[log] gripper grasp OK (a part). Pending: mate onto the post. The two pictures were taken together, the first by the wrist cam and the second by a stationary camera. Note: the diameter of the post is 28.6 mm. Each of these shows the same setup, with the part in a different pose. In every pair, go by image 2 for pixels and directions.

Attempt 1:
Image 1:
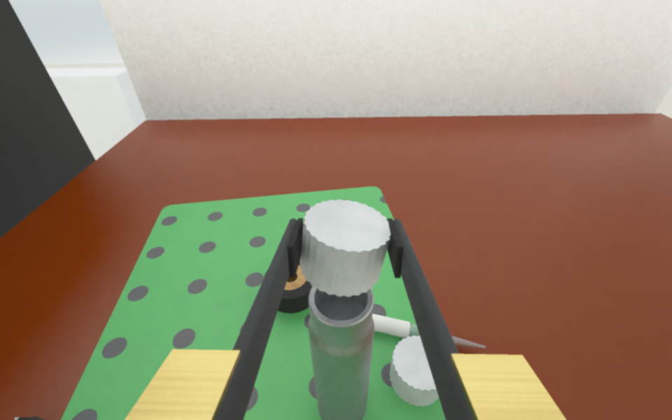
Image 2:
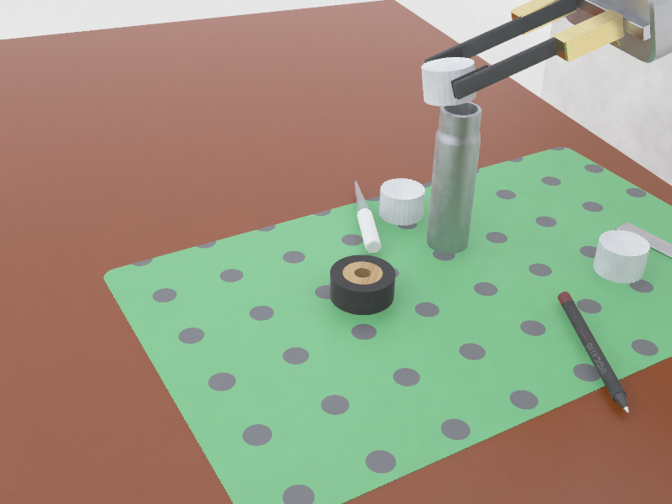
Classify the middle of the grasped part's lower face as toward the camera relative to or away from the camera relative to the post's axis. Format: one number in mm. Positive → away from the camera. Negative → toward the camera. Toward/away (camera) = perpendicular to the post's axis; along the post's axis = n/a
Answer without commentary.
-5.3

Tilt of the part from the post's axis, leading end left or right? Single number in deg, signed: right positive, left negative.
9

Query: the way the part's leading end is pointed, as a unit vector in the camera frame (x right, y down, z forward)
[0.12, 0.88, 0.45]

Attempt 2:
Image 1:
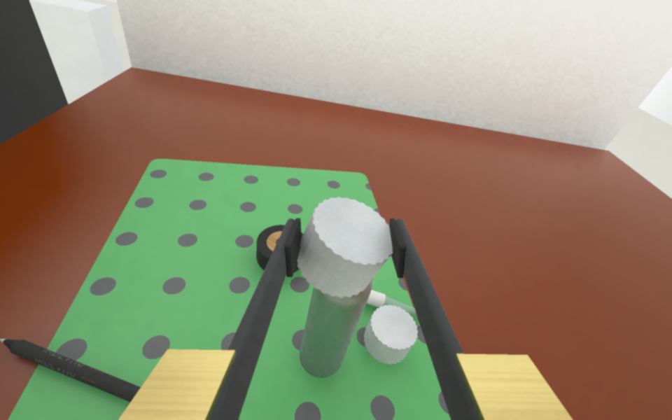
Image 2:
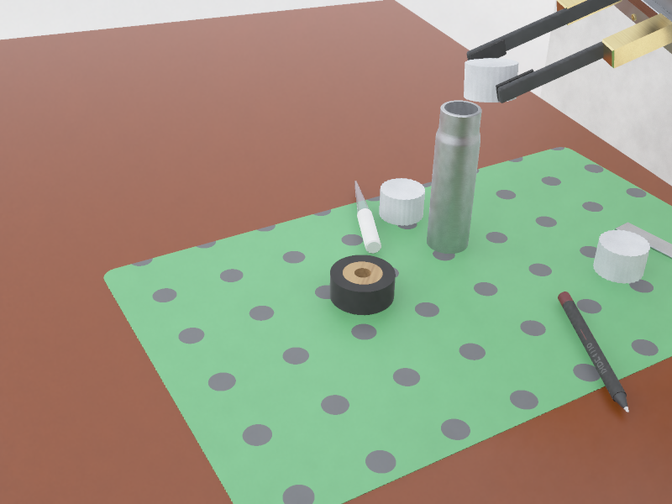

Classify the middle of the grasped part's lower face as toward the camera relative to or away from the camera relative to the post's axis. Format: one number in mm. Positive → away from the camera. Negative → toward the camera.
-1.1

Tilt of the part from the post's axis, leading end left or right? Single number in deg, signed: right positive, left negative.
4

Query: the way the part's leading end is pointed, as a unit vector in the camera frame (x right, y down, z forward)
[0.02, 0.93, 0.38]

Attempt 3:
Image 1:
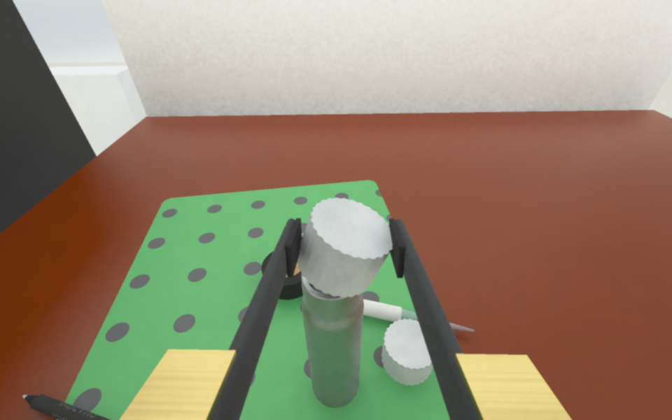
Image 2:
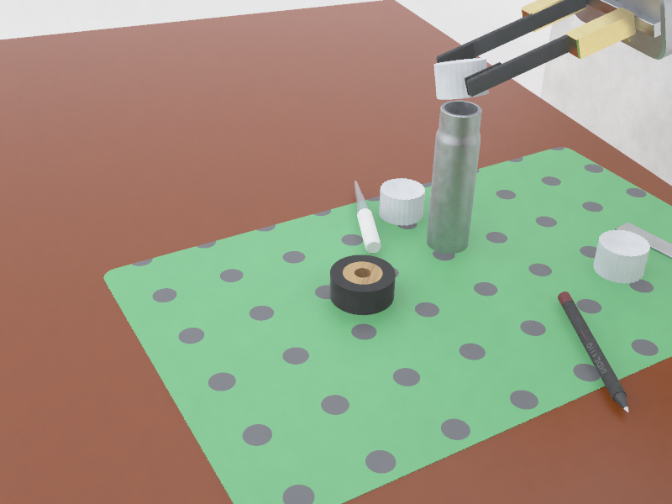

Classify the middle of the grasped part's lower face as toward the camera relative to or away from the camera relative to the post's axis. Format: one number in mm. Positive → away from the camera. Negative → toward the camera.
2.2

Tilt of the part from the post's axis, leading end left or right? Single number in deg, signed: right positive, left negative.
10

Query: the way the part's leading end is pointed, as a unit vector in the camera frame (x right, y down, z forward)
[0.12, 0.96, 0.27]
